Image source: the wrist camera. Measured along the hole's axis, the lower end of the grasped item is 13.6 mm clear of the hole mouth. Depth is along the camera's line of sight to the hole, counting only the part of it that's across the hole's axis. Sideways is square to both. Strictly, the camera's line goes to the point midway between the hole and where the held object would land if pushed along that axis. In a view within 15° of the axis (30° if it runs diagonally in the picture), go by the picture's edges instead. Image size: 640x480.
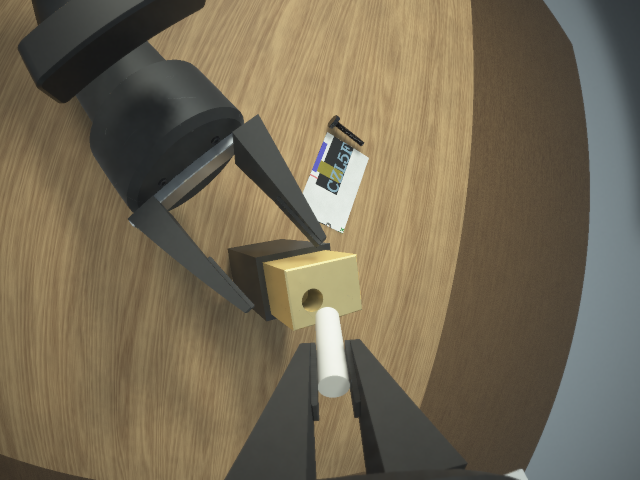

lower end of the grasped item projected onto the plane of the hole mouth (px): (314, 310)
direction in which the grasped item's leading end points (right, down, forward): [-0.03, -0.31, 0.95]
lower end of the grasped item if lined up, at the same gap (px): (325, 306)
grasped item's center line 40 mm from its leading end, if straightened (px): (379, 343)
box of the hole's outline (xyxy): [301, 288, 323, 311]
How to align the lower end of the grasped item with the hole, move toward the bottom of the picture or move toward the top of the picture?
up
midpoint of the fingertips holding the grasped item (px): (330, 349)
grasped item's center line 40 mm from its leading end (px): (332, 374)
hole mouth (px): (312, 300)
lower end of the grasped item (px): (327, 317)
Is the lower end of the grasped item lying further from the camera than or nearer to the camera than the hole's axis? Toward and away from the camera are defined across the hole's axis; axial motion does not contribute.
further
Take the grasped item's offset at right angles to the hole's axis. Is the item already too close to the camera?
No
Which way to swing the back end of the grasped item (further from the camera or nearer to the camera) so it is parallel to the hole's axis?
further
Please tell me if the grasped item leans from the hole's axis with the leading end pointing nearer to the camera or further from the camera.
further
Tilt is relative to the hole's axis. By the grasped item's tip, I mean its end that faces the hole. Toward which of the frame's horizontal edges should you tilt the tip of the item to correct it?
Toward the bottom edge
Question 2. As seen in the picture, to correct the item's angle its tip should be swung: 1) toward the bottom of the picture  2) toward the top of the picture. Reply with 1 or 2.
1
